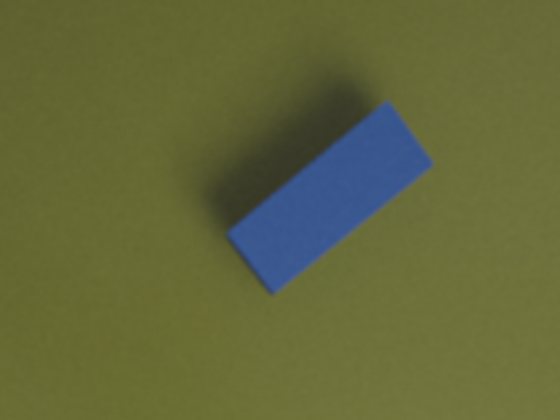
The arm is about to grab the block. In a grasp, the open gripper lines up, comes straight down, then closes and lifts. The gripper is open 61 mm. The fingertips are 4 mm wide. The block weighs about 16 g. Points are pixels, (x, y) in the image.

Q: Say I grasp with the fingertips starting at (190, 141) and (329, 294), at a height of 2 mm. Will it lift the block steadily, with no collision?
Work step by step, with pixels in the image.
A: Way in: clear.
The fingers overlap it by 12 mm from their tips.
Width at the pads: 23 mm
Once gripped, the pads press on it about 10° from head-on.
Weight: about 16 g
Center of mass: (326, 202), 16 mm horizontally from the middle of where it's gripped
The pads can hold that.
Answer: Yes
